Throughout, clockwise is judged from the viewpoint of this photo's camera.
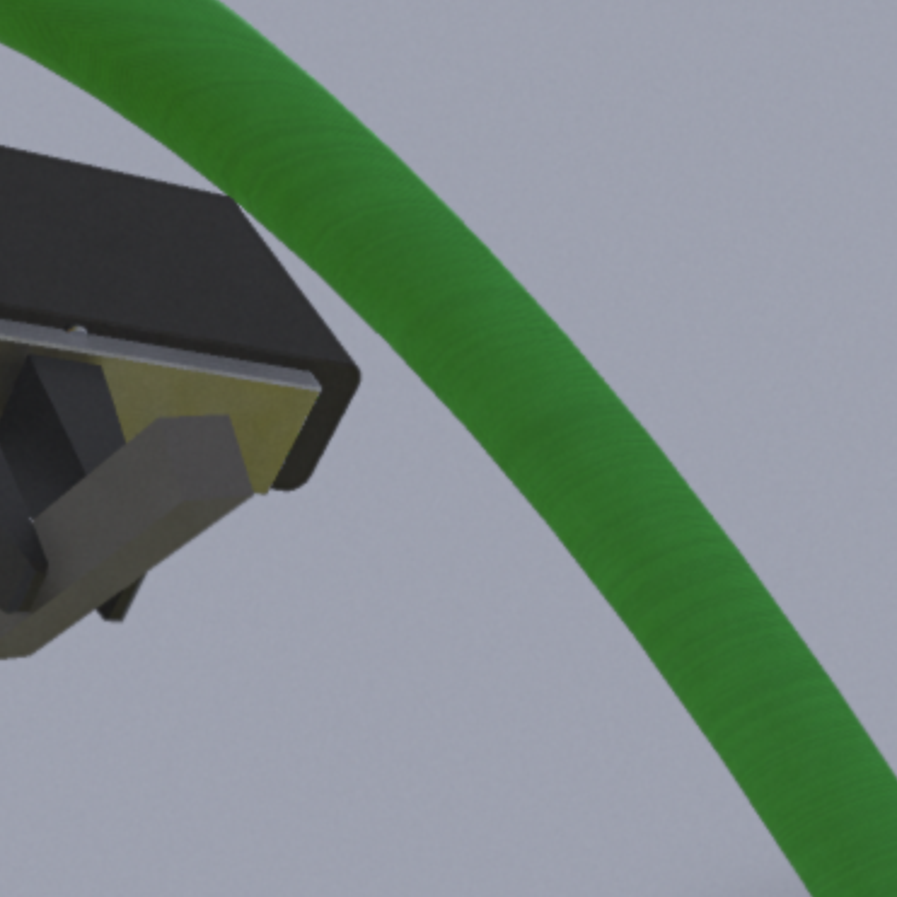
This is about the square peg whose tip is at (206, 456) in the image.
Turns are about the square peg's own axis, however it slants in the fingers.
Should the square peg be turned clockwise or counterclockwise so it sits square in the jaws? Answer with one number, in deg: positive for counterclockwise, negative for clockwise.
-10
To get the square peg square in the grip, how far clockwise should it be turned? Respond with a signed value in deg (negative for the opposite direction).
10
